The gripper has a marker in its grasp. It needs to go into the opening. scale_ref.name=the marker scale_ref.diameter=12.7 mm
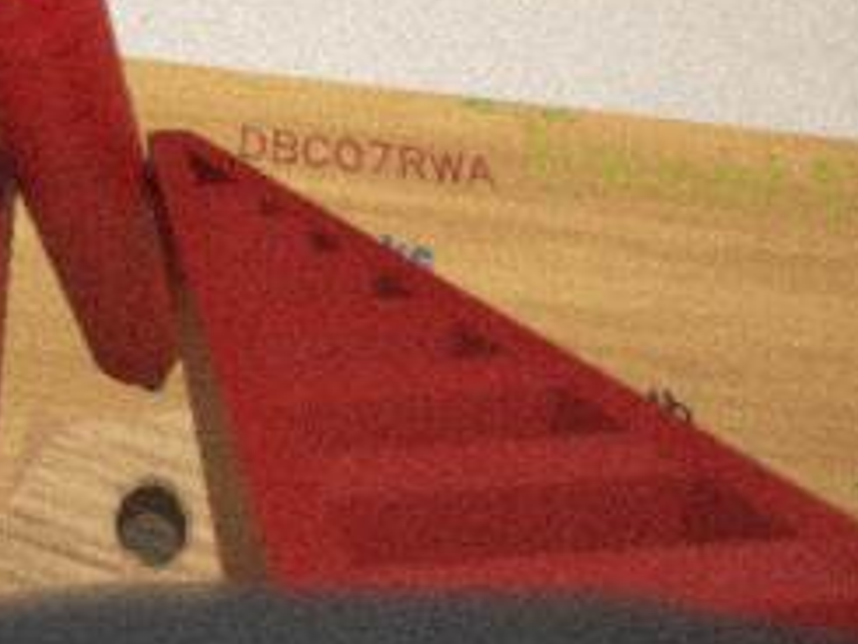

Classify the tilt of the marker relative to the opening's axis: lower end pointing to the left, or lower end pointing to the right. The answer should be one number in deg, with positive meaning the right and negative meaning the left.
+8
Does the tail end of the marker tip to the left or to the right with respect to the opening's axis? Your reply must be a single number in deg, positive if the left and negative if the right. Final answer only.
+8
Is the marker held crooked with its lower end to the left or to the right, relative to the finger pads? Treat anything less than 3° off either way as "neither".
right
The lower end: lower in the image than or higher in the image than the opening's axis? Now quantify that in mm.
higher, 1.9 mm
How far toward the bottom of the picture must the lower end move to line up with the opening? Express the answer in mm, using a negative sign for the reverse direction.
+1.9
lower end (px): (157, 391)
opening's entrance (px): (151, 523)
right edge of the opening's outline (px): (186, 523)
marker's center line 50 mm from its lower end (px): (103, 235)
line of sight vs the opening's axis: 12°
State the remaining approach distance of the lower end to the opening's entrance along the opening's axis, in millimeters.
Hard to tell when looking along the axis: roughly 58 to 82 mm. A look from the side would settle it.
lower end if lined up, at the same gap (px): (161, 405)
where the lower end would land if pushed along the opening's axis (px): (147, 511)
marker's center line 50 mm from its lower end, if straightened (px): (170, 230)
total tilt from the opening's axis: 8°
